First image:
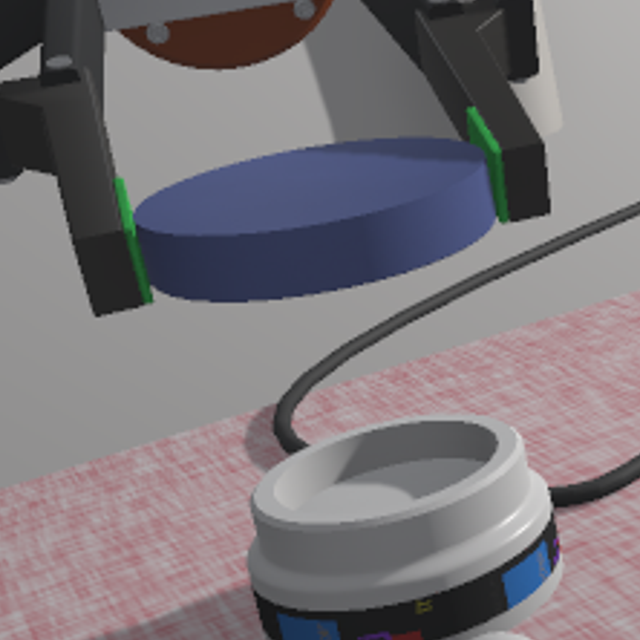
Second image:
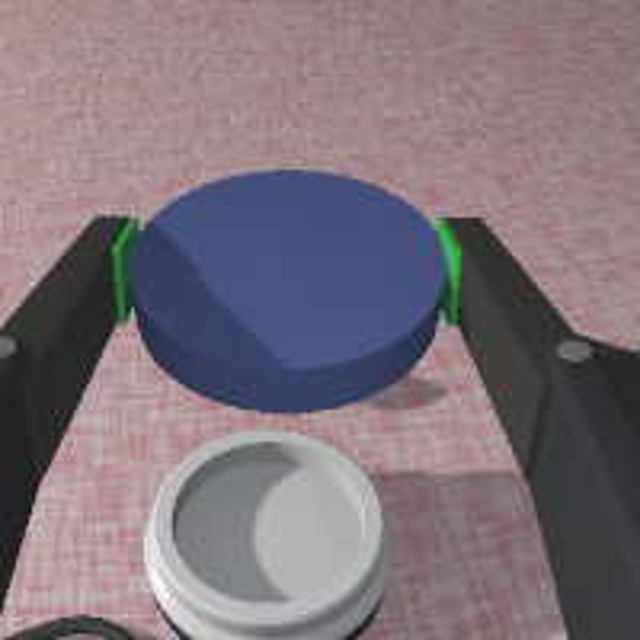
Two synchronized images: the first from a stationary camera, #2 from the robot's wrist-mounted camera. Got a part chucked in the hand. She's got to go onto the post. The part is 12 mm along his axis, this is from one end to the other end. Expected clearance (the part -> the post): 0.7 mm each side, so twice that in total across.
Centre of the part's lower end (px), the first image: [327, 243]
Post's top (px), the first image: [387, 464]
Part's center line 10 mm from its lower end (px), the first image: [315, 190]
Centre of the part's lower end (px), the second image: [287, 298]
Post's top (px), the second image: [268, 518]
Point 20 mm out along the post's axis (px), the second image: [267, 472]
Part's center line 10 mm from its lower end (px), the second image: [287, 259]
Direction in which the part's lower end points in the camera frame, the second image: [0.03, 0.87, 0.49]
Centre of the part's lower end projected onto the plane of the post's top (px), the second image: [285, 447]
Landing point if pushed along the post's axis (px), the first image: [386, 505]
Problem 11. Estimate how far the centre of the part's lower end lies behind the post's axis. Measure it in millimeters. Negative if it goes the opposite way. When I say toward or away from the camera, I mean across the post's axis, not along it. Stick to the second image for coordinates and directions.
21
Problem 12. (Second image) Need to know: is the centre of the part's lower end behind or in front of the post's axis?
Behind
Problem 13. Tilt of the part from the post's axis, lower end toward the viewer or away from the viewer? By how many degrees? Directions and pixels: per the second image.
Toward, 2 deg
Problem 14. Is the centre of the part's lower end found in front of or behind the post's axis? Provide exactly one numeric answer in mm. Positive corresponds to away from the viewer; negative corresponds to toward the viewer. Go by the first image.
-21
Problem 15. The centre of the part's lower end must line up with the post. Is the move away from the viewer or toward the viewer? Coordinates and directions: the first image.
Away
